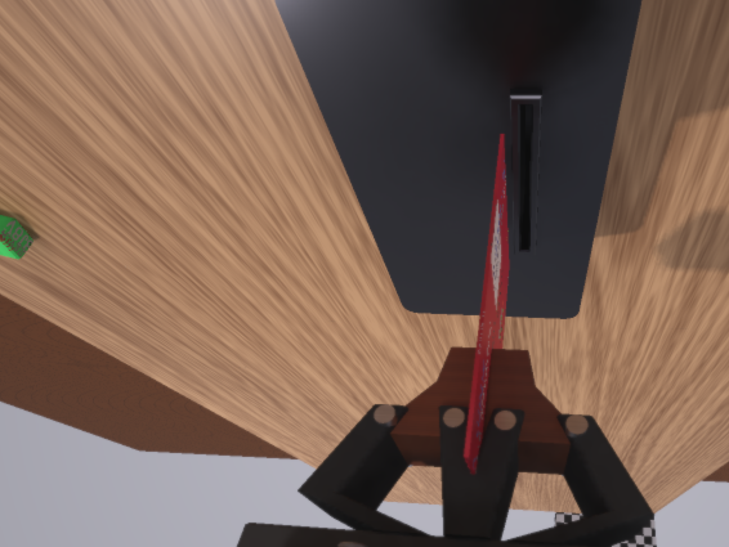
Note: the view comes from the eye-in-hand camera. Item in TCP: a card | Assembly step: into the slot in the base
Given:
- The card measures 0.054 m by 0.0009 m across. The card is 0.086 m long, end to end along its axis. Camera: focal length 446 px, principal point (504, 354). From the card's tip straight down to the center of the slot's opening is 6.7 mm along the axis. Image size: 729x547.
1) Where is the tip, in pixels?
(505, 211)
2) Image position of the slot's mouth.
(525, 191)
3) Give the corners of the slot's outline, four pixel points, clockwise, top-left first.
(519, 106), (531, 106), (528, 250), (520, 250)
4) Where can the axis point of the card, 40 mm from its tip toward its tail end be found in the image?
(495, 317)
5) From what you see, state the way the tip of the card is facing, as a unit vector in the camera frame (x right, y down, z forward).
[0.07, -0.88, 0.47]
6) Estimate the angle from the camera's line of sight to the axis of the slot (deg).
42°
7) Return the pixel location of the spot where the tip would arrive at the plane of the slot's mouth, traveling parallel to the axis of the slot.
(507, 195)
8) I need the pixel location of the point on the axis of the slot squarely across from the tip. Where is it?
(523, 206)
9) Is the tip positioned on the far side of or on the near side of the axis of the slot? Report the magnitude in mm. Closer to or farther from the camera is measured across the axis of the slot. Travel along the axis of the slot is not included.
Far side, 2.5 mm
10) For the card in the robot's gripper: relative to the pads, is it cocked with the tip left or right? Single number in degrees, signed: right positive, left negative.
0
